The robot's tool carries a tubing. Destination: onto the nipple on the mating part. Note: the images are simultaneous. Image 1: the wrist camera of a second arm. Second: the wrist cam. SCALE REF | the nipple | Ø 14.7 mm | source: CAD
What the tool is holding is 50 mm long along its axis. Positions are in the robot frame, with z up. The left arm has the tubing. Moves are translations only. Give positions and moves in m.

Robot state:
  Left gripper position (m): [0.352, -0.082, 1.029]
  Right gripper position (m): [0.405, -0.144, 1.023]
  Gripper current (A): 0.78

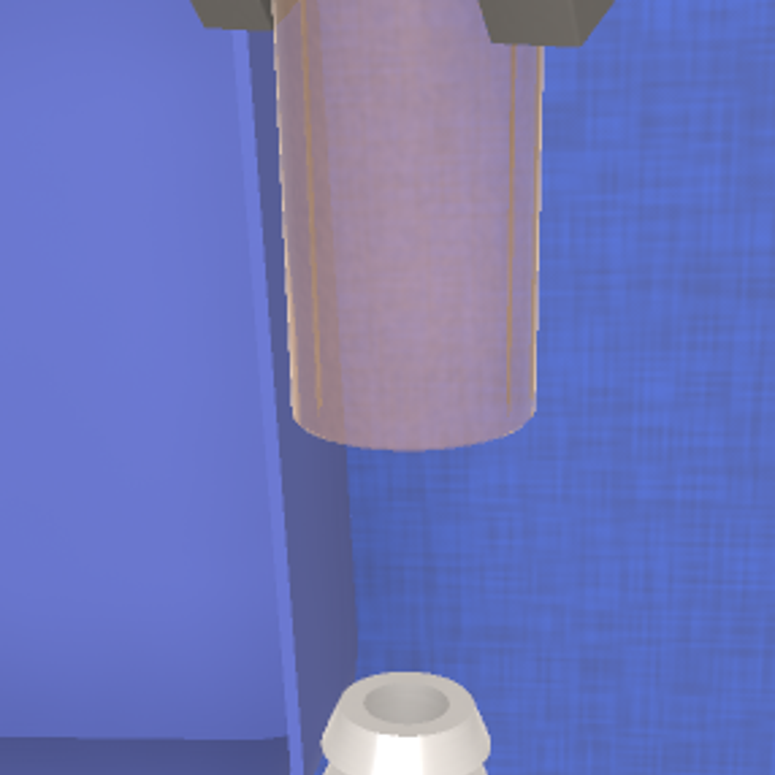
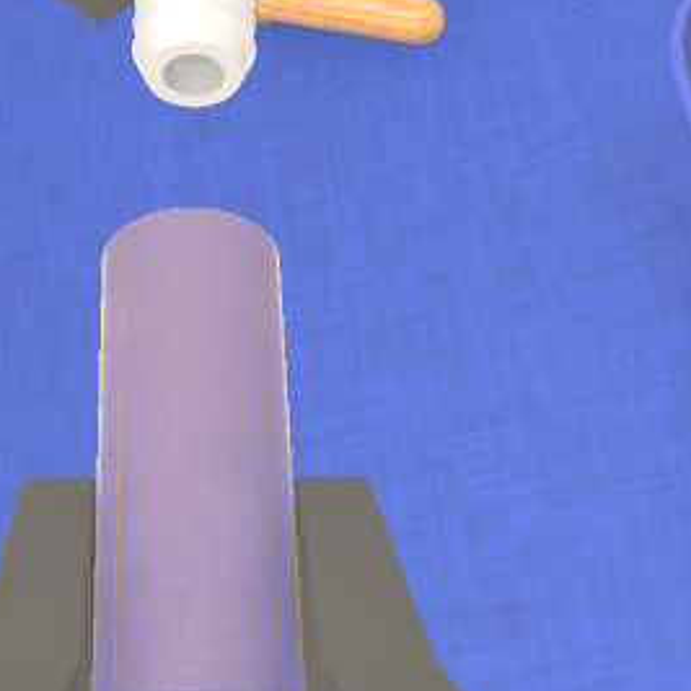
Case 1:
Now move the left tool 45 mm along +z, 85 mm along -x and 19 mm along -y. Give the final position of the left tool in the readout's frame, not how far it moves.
[0.267, -0.101, 1.074]
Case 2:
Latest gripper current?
0.78 A
